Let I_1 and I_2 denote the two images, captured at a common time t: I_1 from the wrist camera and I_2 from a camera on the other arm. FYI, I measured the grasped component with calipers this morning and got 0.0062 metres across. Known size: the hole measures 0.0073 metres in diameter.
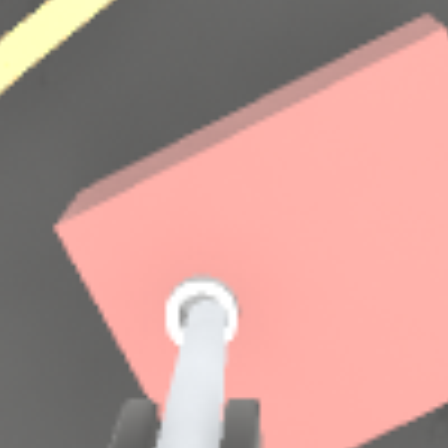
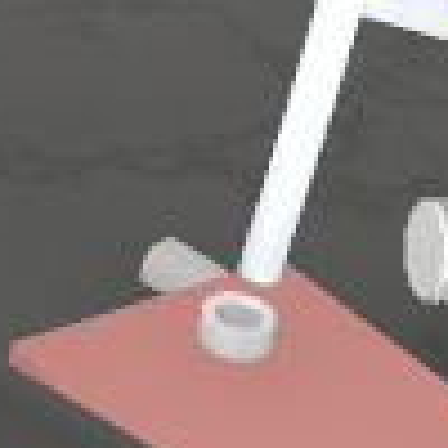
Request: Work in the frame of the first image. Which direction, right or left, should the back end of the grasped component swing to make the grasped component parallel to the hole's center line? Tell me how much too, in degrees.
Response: left, 1°

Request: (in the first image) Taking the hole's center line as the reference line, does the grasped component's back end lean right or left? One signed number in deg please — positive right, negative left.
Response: 1

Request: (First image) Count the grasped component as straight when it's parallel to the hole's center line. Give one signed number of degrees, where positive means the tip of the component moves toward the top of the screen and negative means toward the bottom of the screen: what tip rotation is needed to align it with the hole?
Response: 6

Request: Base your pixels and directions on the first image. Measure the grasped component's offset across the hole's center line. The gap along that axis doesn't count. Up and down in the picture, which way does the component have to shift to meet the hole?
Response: Down

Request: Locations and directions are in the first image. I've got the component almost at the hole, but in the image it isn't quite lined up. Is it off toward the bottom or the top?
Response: top
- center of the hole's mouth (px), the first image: (201, 317)
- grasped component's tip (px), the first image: (207, 320)
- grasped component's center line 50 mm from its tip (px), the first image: (199, 371)
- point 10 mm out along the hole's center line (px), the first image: (198, 332)
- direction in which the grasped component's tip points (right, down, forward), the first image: [-0.04, -0.22, 0.97]
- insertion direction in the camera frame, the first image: [-0.02, -0.32, 0.95]
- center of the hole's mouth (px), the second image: (239, 312)
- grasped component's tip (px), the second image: (259, 272)
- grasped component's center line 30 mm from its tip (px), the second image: (314, 92)
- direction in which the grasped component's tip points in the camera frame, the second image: [-0.13, 0.81, 0.57]
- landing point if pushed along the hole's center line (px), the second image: (250, 317)
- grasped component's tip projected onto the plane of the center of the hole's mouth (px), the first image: (209, 308)

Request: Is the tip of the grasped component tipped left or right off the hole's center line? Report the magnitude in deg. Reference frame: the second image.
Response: left, 6°

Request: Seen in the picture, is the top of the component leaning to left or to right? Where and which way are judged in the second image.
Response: right
